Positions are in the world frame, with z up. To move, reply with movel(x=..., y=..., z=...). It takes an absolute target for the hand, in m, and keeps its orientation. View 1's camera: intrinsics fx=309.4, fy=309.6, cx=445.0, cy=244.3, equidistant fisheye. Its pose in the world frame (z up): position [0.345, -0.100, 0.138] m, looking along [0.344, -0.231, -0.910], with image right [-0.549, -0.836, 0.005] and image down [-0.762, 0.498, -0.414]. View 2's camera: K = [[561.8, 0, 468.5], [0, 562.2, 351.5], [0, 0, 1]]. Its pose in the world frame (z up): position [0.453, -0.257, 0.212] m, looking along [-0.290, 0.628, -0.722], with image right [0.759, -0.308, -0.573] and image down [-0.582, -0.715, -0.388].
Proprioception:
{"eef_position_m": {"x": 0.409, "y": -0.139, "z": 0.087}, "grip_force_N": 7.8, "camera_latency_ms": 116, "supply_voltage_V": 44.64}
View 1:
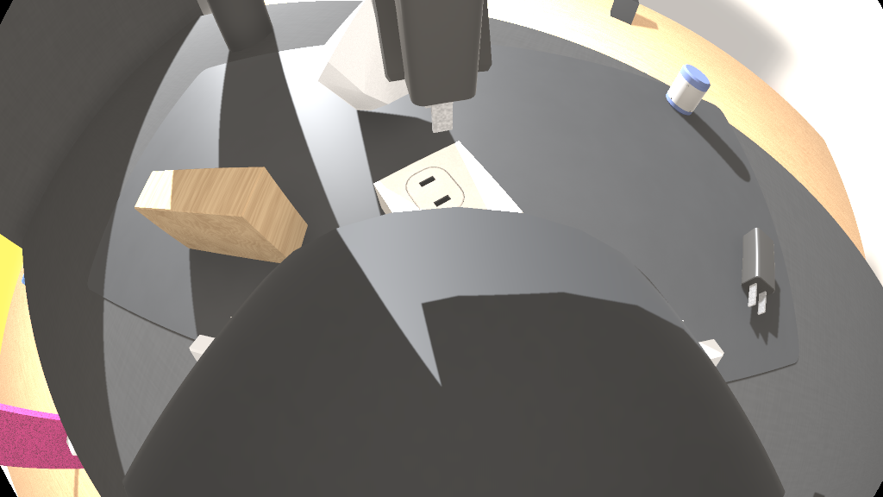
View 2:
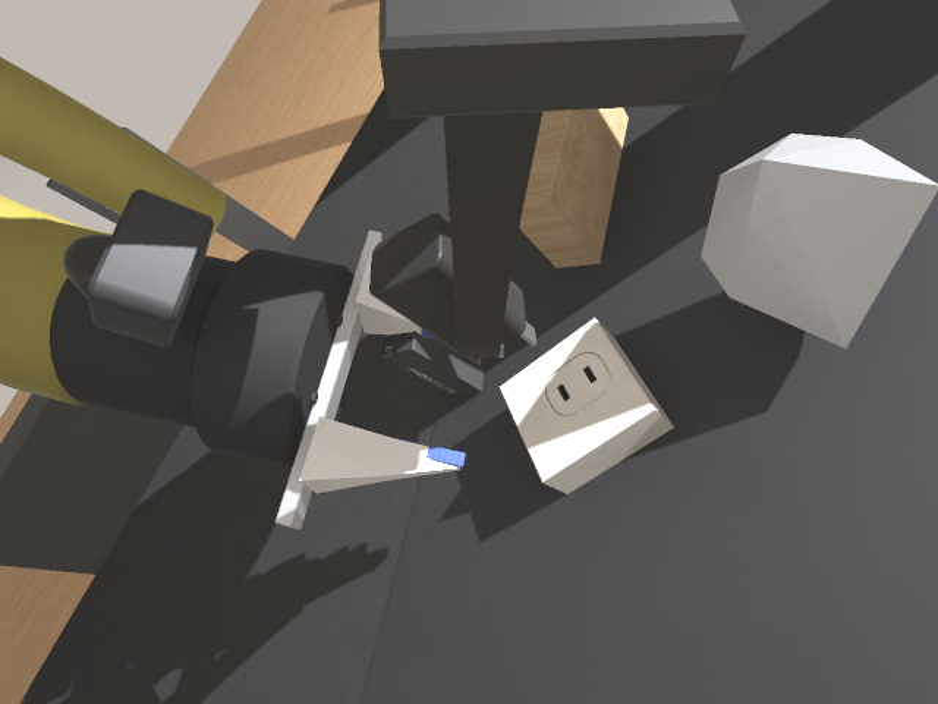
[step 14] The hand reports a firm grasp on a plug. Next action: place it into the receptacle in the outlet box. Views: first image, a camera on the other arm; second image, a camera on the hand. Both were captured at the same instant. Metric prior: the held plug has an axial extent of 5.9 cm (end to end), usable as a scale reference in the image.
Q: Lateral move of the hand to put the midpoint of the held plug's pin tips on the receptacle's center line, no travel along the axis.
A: movel(x=0.410, y=-0.137, z=0.087)
